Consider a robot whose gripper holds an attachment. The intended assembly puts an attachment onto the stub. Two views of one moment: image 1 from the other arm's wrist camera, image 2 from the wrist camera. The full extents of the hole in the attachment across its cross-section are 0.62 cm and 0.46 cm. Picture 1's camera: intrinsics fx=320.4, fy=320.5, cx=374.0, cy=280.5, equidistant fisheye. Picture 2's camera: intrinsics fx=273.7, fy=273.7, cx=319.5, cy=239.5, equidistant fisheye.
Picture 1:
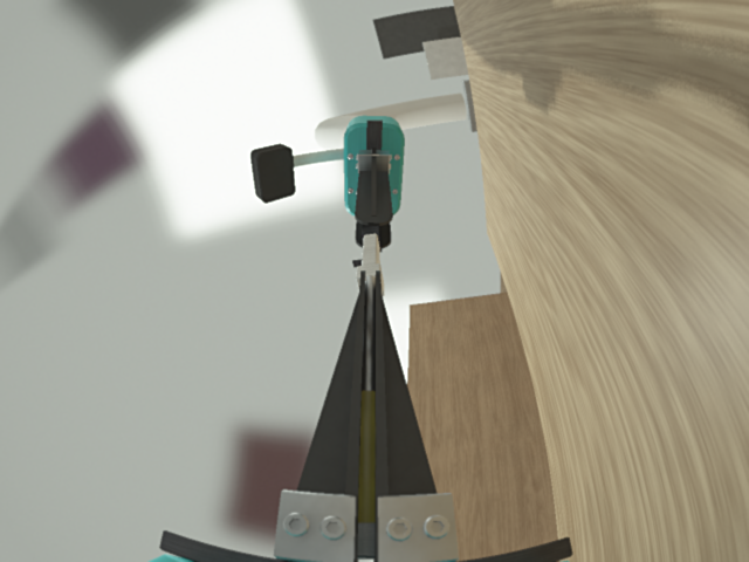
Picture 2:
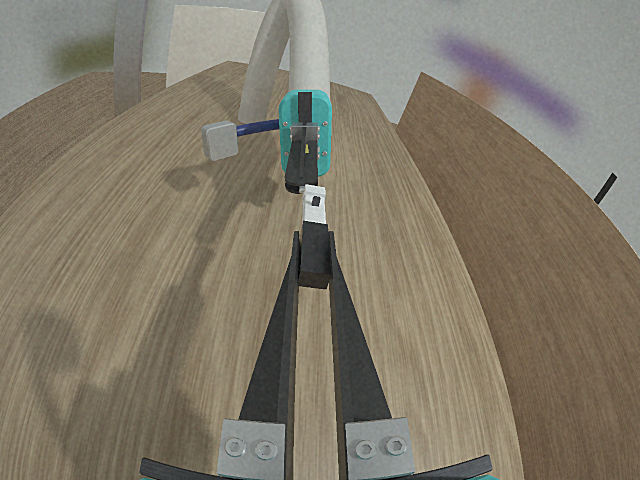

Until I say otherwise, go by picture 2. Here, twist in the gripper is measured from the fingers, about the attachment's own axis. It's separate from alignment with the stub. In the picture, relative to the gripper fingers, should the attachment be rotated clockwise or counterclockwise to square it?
It should be rotated counterclockwise.
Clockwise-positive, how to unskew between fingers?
-10.9°
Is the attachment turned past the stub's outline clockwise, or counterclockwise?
clockwise
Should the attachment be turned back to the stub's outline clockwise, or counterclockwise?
counterclockwise
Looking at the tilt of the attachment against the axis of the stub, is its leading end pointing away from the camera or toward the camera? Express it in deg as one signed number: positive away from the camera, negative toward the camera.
-0.6
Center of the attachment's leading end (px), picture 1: (370, 287)
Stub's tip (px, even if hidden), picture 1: (370, 278)
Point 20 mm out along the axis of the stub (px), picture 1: (371, 255)
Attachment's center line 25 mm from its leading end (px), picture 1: (371, 258)
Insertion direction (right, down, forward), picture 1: [0.00, 0.62, -0.79]
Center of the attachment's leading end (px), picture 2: (313, 193)
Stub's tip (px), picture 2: (303, 191)
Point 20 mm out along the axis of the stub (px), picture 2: (302, 207)
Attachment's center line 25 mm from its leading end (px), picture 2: (313, 213)
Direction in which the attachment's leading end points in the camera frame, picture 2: [-0.02, -0.63, 0.78]
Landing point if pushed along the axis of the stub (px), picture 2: (313, 191)
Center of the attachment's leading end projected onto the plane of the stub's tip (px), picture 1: (370, 290)
